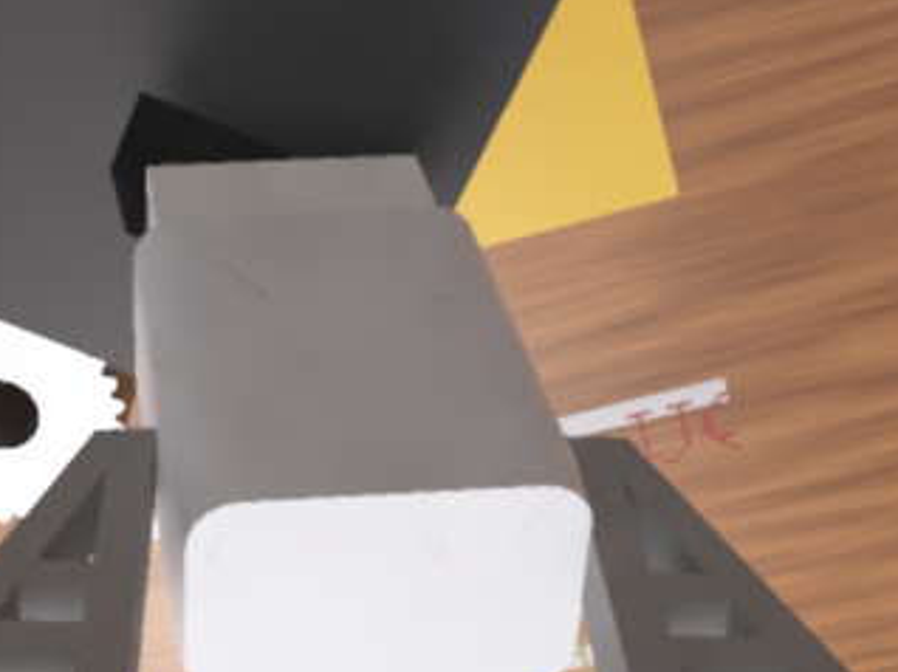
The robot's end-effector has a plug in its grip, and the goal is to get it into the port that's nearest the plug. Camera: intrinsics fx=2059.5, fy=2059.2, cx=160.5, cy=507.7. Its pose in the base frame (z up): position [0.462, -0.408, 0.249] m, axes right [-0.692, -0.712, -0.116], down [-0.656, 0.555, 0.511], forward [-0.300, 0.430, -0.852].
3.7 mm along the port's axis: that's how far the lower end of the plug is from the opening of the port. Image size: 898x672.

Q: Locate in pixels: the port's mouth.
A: [236, 205]
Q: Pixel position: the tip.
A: [279, 225]
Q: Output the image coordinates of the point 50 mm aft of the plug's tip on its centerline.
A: [381, 585]
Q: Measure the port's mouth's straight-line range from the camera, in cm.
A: 17.9 cm
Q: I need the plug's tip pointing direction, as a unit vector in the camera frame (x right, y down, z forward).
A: [-0.08, -0.57, 0.81]
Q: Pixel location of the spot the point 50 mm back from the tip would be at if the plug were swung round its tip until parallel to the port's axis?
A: [226, 536]
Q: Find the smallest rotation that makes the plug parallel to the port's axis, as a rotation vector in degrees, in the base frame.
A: [-5, 11, 0]
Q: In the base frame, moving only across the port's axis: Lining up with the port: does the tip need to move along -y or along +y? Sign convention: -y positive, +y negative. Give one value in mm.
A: -2.8
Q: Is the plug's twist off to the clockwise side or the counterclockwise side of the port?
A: counterclockwise
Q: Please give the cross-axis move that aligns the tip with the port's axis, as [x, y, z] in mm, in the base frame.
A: [2.8, 2.8, 0.0]
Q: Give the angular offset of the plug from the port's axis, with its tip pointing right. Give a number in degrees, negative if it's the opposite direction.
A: -12
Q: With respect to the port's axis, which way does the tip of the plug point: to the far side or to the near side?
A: near side
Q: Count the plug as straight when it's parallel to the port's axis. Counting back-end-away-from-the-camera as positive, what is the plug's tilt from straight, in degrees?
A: 2 degrees
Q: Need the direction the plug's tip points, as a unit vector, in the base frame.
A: [0.19, 0.09, -0.98]
